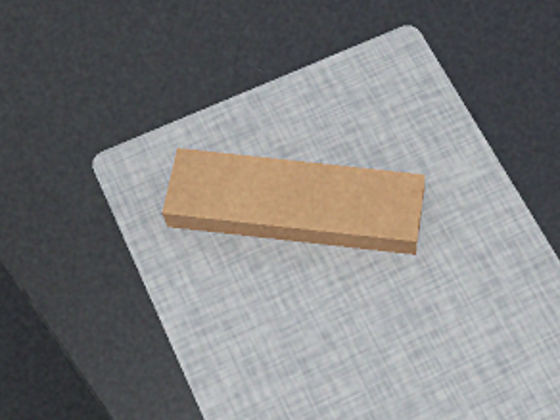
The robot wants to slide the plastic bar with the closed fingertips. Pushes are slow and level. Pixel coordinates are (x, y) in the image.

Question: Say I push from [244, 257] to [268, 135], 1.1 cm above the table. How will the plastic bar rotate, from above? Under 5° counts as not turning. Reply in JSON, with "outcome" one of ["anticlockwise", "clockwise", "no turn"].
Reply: {"outcome": "clockwise"}

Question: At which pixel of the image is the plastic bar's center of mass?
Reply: [295, 200]
